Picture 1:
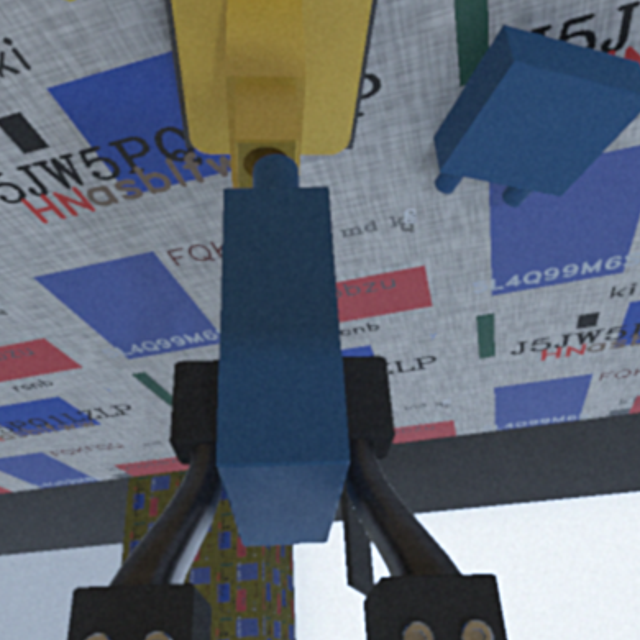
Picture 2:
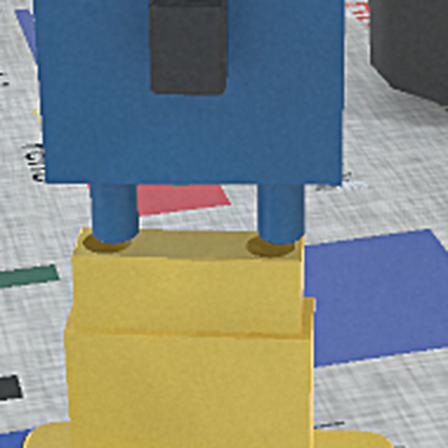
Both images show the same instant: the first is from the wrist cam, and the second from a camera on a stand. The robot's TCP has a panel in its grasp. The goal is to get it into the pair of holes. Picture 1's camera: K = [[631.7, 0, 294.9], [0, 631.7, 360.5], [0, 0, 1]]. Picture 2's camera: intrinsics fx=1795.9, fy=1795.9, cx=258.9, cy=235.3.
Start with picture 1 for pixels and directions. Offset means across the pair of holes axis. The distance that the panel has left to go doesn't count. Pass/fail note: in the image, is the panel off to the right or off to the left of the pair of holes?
Off to the right

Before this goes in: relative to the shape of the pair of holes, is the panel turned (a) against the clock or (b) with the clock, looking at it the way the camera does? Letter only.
a

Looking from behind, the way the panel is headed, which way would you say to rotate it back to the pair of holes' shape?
Clockwise.

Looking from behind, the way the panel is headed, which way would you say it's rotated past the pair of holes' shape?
Counterclockwise.

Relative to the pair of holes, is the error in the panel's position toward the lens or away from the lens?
Toward the lens

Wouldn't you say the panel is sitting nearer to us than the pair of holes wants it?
Yes
